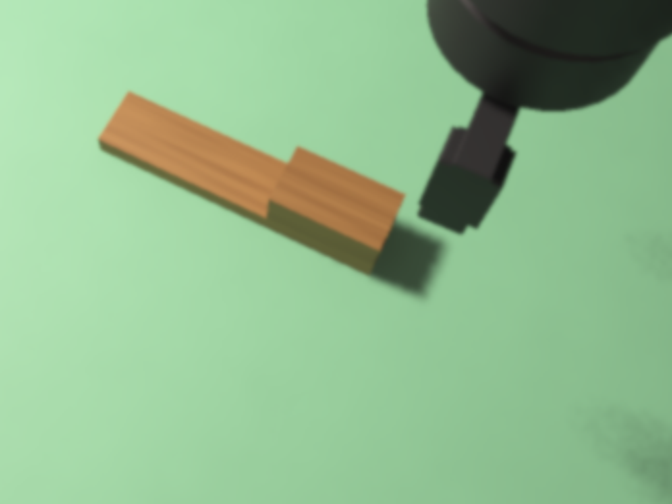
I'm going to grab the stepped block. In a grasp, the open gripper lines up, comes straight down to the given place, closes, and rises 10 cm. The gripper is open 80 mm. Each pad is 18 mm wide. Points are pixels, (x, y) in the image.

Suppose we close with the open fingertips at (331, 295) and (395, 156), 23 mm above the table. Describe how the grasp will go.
It's held firmly, and lifts cleanly.
